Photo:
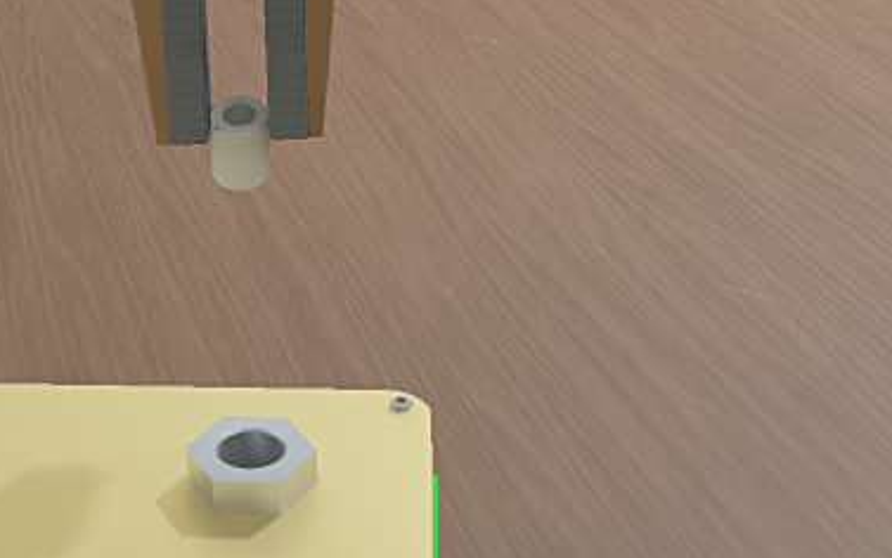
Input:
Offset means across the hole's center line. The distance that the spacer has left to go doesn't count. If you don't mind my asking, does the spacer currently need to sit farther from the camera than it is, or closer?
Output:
closer
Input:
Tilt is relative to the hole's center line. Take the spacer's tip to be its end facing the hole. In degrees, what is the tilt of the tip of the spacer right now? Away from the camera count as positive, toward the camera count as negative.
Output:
+18°
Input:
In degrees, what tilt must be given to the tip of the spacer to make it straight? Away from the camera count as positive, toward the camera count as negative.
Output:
-18°
